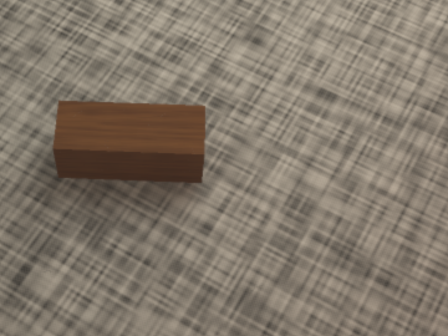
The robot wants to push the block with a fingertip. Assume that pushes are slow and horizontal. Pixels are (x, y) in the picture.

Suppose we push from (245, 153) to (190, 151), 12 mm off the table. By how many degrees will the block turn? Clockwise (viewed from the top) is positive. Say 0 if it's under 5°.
0
